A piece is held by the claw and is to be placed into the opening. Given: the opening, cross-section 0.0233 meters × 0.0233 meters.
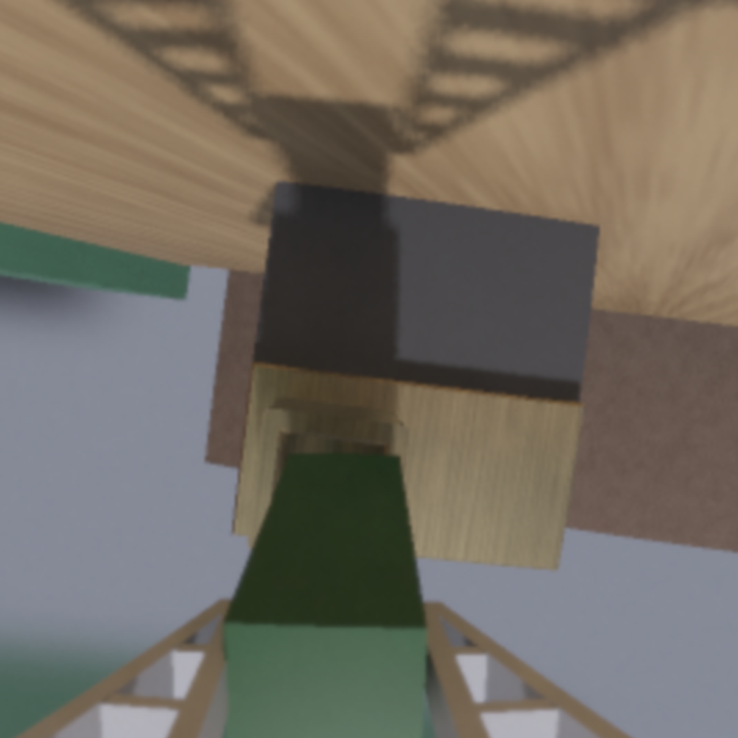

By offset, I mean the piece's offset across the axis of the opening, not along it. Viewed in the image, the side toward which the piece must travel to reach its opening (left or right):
Left

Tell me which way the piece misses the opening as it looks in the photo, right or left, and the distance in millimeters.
Right, 4 millimeters

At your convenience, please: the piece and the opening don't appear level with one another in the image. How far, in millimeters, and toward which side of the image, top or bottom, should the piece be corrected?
Toward the top, 1 mm

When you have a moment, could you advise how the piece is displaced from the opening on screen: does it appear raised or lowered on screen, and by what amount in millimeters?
Lowered, 1 mm

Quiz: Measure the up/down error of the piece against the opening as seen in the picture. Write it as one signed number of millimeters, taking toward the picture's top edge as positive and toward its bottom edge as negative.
-1 mm

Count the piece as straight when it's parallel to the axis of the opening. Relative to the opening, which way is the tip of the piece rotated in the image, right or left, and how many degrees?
Right, 2 degrees

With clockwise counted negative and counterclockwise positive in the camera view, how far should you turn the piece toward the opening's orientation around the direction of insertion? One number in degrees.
-7°

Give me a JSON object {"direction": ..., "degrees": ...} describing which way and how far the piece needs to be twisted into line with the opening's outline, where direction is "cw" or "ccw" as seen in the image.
{"direction": "cw", "degrees": 7}

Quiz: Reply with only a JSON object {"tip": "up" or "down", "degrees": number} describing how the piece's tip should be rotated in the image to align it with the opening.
{"tip": "down", "degrees": 5}

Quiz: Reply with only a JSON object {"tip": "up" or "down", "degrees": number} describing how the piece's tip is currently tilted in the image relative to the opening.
{"tip": "up", "degrees": 5}
